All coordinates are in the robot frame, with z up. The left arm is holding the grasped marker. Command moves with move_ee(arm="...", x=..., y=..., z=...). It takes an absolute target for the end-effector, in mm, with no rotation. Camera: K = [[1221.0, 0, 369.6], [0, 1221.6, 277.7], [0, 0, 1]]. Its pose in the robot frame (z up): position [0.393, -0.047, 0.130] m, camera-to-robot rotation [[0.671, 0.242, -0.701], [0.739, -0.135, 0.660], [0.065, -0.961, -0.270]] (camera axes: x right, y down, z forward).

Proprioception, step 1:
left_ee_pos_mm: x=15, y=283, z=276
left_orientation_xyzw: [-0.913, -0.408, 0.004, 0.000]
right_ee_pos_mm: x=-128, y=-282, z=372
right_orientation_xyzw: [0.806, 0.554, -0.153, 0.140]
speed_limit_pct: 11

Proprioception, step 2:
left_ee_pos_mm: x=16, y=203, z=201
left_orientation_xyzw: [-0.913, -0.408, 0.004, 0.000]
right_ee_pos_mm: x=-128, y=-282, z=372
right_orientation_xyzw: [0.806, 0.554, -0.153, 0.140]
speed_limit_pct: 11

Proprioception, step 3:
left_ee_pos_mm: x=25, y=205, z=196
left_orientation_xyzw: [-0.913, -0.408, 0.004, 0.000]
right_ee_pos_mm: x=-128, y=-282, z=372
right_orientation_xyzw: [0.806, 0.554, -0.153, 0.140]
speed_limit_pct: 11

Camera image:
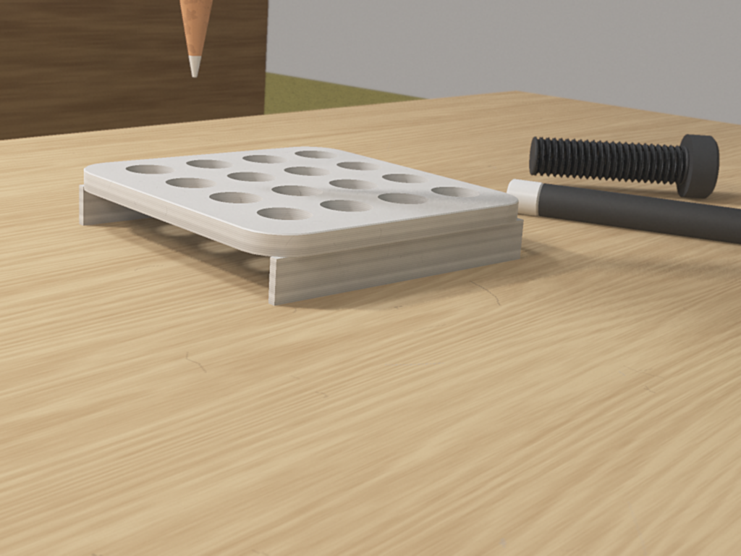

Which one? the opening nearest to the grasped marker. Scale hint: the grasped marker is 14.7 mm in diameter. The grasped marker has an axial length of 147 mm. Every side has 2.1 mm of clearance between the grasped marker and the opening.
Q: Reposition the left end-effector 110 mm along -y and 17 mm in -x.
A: move_ee(arm="left", x=8, y=95, z=196)
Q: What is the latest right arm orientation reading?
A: [0.806, 0.554, -0.153, 0.140]
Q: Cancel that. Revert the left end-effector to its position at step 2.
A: move_ee(arm="left", x=16, y=203, z=201)
